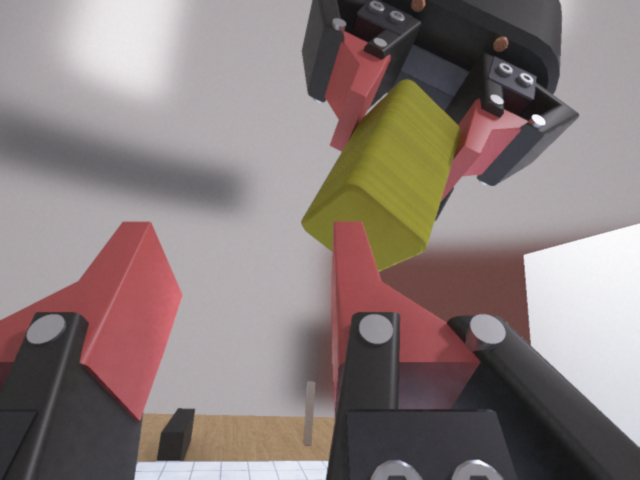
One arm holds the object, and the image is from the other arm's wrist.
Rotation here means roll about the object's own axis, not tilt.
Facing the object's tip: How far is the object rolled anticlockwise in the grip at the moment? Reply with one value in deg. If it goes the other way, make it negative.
-19
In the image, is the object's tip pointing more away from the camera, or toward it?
toward
